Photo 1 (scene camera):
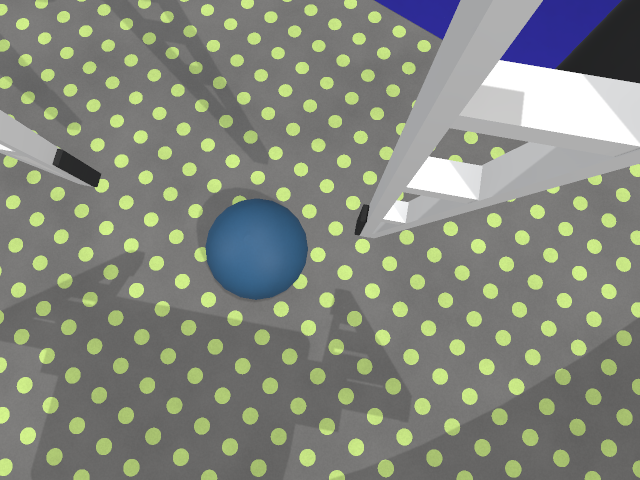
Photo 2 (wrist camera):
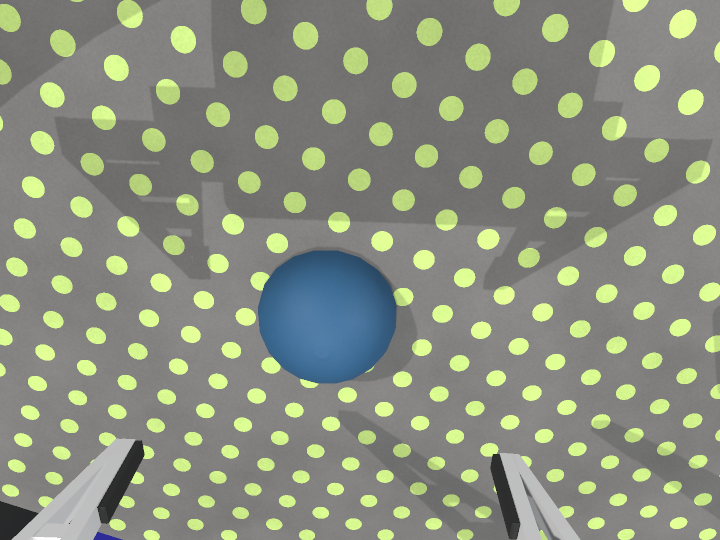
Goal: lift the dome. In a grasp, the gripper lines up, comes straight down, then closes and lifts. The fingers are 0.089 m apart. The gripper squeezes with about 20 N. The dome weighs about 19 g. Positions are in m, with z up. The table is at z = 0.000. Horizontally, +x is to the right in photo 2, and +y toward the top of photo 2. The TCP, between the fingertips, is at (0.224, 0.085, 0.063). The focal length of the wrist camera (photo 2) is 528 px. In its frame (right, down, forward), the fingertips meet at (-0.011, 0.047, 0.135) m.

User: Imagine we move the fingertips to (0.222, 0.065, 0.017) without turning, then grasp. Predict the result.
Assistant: The fingers miss it, and close on air.

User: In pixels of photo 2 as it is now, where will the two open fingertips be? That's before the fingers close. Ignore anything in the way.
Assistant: (197, 397) and (451, 406)
